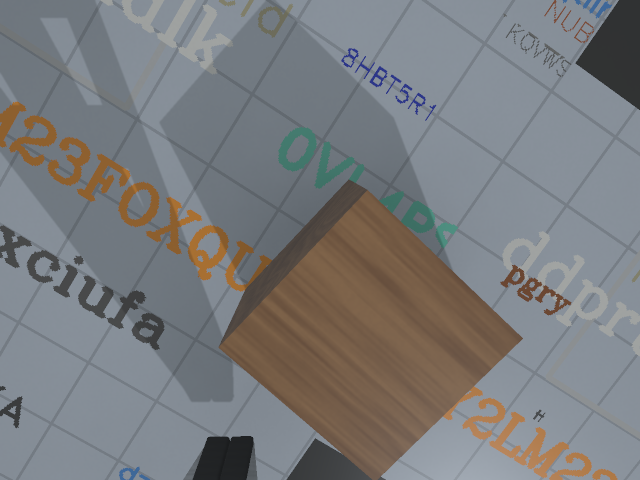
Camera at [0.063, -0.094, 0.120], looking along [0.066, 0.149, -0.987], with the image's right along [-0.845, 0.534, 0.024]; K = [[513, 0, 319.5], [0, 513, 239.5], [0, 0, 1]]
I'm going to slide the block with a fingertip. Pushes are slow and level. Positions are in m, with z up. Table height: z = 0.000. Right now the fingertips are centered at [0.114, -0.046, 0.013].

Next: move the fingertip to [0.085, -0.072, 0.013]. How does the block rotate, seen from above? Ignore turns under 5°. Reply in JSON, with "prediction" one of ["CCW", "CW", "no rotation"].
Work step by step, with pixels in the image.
The push goes from [231, 459] to [276, 297].
In the image, it goes mostly up.
The center of mass is at [360, 309]. Projected to the push's height, it's at [357, 301].
The push's line passes left of the center of mass.
Pushing up, left of the center of mass, turns it clockwise.
Answer: {"prediction": "CW"}
